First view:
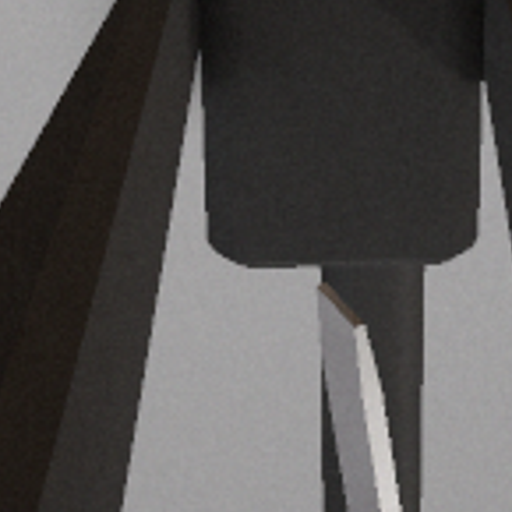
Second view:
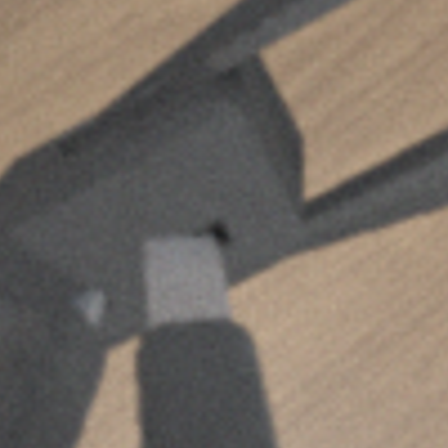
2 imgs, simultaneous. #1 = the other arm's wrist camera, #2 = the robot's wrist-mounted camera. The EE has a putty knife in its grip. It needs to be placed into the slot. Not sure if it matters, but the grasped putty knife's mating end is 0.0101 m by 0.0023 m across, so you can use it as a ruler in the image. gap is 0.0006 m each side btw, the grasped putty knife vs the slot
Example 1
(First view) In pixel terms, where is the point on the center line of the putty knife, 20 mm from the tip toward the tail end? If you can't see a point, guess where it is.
(366, 466)

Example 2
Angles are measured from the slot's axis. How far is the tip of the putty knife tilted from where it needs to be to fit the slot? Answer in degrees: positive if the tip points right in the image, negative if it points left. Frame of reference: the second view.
-8.6°

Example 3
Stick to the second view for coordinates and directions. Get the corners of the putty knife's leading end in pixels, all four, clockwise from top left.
(146, 240), (212, 235), (212, 243), (147, 247)

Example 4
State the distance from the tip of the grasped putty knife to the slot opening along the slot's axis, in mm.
13.4 mm

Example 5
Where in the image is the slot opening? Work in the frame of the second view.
(192, 248)

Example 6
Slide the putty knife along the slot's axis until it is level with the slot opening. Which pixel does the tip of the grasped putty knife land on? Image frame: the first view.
(339, 194)

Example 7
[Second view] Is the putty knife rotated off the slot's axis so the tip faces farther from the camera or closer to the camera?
closer

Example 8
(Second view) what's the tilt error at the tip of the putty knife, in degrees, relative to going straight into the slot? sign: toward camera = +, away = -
+3.0°

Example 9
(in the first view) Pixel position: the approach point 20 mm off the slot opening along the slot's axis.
(381, 345)

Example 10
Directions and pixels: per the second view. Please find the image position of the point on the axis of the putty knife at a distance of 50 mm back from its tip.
(201, 404)

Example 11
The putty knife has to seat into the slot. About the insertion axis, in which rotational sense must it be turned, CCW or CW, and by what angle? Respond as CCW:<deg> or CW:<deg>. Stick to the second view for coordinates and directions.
CCW:26.3

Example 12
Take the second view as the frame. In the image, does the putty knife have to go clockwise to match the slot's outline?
No.

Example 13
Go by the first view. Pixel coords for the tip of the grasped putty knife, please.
(339, 304)

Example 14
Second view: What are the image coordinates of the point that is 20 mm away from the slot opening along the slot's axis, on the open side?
(181, 289)

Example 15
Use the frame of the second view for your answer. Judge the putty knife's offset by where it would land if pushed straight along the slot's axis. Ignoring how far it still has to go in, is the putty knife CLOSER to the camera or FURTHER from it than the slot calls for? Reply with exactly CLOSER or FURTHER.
CLOSER

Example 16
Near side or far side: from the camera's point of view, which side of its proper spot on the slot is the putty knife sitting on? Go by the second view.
Near side

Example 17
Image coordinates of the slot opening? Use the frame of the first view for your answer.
(381, 184)

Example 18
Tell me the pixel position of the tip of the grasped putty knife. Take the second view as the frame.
(179, 241)

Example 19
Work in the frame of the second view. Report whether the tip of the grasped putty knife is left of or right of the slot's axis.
left

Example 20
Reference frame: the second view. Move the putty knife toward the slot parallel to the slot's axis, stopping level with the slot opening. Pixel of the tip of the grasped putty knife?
(187, 217)

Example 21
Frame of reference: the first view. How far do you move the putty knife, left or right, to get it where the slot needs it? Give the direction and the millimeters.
4.6 mm right
